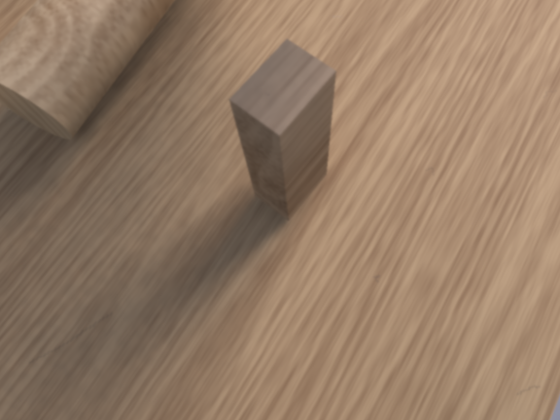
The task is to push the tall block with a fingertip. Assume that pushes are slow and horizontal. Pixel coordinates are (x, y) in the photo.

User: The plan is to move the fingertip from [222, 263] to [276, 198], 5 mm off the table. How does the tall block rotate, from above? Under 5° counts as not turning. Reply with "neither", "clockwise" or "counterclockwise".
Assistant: neither
